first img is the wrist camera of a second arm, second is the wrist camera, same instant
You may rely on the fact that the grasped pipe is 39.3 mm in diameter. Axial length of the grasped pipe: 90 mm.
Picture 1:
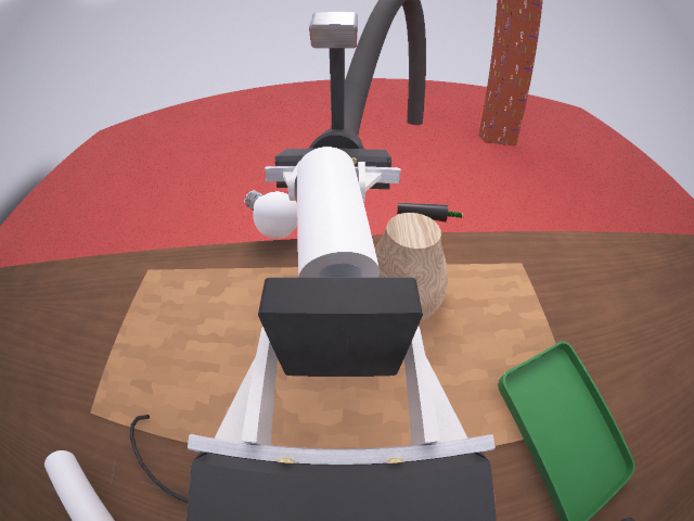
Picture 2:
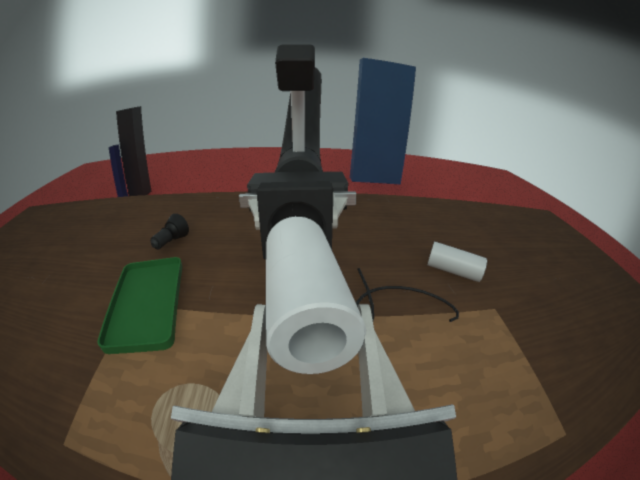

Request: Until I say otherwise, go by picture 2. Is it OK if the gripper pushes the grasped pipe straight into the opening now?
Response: No. Swing the grasped pipe's back end 6 degrees left and 4 degrees away from the camera, pivoting on its tip. Then slide it straight in.
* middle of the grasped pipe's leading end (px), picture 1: (339, 277)
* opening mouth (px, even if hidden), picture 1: (339, 320)
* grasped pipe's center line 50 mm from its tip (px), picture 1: (330, 208)
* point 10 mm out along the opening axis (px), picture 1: (339, 301)
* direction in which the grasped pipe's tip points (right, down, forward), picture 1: [0.12, 0.79, -0.60]
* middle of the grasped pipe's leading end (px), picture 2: (296, 244)
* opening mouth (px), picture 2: (296, 229)
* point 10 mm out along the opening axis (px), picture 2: (296, 235)
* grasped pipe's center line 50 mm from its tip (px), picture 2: (305, 287)
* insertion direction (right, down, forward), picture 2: [-0.05, -0.49, 0.87]
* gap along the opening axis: 23.8 mm
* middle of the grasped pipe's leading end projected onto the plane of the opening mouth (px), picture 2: (297, 228)
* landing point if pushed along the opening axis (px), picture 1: (339, 320)

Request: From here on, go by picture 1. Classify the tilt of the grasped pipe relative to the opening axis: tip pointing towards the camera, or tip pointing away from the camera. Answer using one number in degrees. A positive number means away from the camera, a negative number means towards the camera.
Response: +4

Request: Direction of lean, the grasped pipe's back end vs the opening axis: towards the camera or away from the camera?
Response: towards
